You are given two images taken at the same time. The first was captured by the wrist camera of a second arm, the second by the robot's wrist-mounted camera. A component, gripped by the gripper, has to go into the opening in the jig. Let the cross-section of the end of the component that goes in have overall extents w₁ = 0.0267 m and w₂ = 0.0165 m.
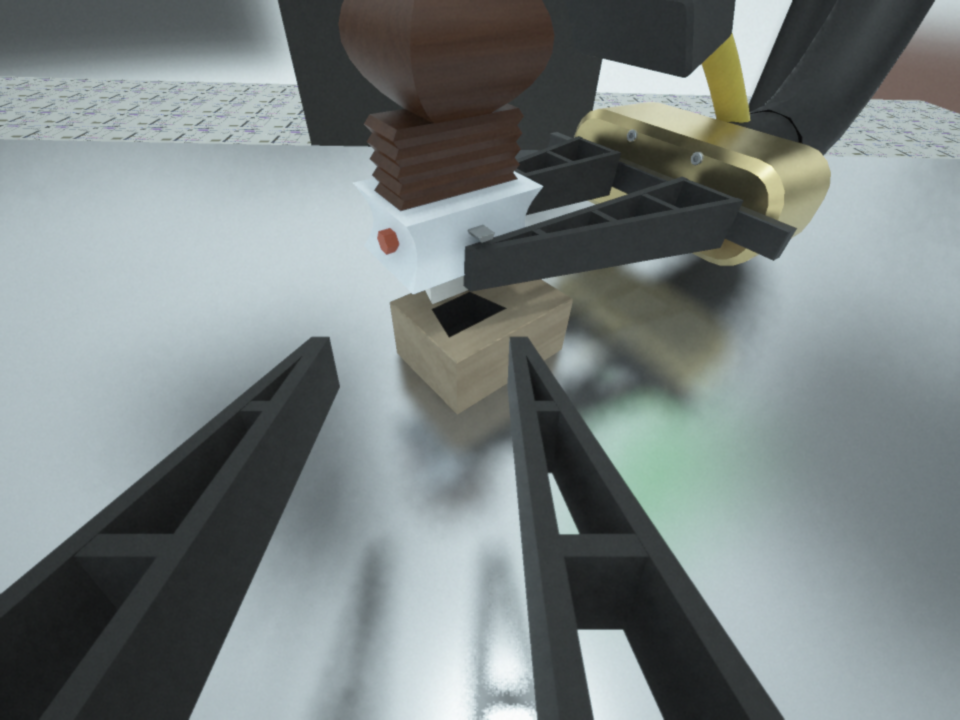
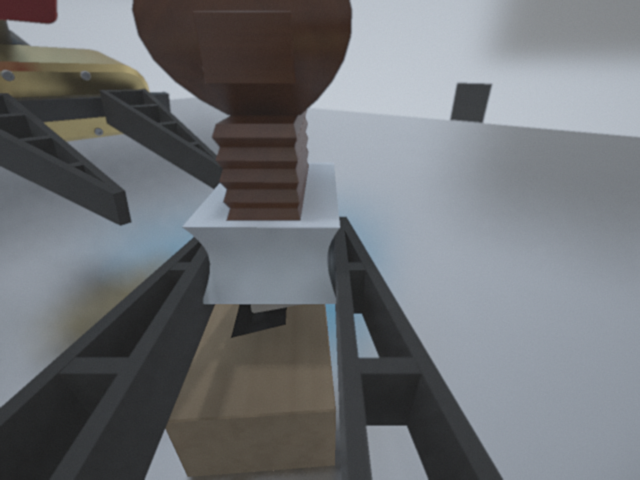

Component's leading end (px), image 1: [450, 281]
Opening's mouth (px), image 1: [464, 310]
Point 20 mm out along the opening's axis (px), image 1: [464, 264]
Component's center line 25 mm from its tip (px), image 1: [449, 217]
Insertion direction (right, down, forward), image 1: [-0.03, 0.71, 0.70]
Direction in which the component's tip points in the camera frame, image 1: [-0.03, 0.71, 0.70]
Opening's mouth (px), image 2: [262, 306]
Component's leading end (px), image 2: [284, 286]
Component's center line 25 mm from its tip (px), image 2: [279, 221]
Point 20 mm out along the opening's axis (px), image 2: [256, 259]
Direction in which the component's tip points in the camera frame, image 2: [0.00, 0.87, 0.49]
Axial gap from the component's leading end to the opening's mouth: 8.6 mm
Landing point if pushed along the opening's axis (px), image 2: [286, 305]
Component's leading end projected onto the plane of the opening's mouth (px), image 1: [451, 300]
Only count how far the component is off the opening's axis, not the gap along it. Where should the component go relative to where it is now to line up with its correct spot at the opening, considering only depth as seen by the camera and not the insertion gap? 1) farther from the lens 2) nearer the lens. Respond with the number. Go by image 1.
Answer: 2
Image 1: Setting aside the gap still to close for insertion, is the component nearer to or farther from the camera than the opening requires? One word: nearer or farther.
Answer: farther
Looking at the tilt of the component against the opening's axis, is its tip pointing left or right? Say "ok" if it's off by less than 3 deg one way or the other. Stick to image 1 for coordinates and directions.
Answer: ok
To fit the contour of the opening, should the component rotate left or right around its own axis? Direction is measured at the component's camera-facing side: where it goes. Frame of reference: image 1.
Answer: Right
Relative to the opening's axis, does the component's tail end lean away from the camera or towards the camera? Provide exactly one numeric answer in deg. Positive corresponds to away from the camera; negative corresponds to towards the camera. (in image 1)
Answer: 0.2
